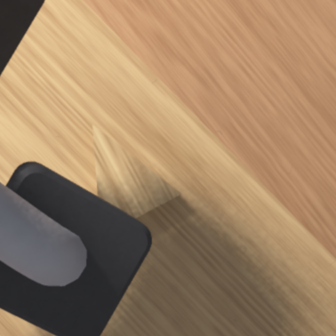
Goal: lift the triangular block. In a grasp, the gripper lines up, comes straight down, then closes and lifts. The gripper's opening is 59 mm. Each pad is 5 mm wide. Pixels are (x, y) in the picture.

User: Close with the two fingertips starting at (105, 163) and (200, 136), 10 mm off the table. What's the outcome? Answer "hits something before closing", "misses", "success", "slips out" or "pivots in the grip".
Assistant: hits something before closing
